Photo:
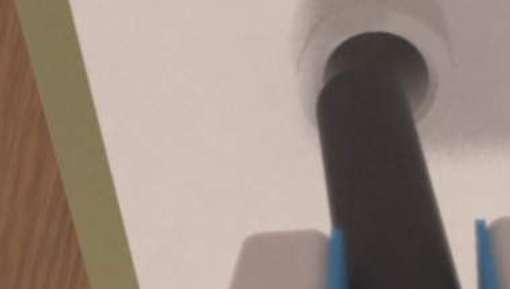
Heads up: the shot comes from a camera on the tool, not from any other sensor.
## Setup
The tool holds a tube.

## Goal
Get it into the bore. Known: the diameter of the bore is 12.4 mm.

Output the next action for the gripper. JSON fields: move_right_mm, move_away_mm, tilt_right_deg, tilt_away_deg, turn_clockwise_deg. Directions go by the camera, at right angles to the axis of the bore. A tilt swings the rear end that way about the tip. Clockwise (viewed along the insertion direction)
{"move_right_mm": 1.6, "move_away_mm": -0.2, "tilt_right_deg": -6, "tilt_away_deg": -3, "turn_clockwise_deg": 0}
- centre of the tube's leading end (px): [362, 107]
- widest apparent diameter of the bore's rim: 107 px
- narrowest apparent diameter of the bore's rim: 96 px
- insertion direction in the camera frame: [-0.02, -0.43, 0.90]
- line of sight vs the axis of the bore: 26°
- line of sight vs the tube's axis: 31°
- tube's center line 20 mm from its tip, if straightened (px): [362, 203]
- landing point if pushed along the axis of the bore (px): [362, 85]
